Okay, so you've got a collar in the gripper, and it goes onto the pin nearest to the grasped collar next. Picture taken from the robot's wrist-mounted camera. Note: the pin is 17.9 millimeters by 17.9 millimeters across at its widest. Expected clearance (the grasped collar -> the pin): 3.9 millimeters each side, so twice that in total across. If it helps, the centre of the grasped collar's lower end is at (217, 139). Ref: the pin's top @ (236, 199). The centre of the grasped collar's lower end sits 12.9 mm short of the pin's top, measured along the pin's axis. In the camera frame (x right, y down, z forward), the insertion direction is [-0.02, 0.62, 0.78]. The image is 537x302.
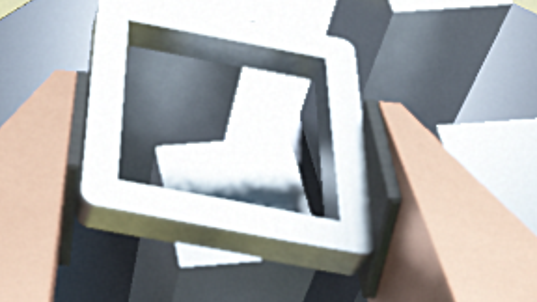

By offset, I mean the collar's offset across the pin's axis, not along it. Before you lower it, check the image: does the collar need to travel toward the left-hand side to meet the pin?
No
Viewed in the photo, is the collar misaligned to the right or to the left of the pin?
Left
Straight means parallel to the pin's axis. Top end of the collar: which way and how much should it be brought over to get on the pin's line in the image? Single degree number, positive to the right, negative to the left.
-7°
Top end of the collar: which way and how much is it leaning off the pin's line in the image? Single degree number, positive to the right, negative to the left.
7°
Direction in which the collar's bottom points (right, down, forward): [-0.17, 0.67, 0.73]
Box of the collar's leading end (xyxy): [73, 18, 360, 278]
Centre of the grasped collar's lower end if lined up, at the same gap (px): (253, 141)
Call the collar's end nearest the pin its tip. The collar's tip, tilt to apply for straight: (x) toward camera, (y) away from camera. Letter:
y
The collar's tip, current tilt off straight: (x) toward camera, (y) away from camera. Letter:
x
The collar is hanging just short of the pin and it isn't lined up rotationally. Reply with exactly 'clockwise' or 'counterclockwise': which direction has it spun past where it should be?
clockwise
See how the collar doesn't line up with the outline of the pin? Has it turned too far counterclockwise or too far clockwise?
clockwise
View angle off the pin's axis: 34 deg
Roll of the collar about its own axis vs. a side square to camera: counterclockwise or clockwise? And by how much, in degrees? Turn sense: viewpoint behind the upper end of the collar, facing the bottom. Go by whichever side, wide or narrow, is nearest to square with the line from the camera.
Counterclockwise, 18 deg
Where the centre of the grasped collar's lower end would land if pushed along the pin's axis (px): (203, 197)
